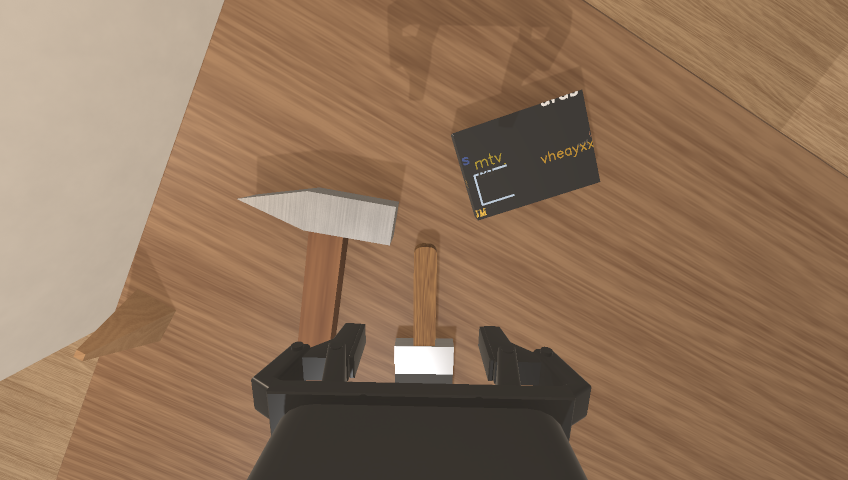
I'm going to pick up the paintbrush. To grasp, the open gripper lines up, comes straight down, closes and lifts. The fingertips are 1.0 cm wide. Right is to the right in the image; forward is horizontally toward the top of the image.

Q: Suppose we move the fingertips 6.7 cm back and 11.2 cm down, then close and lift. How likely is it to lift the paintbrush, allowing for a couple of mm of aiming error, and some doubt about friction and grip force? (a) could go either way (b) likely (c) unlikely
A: b

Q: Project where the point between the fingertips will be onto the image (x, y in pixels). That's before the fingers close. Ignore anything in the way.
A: [424, 337]
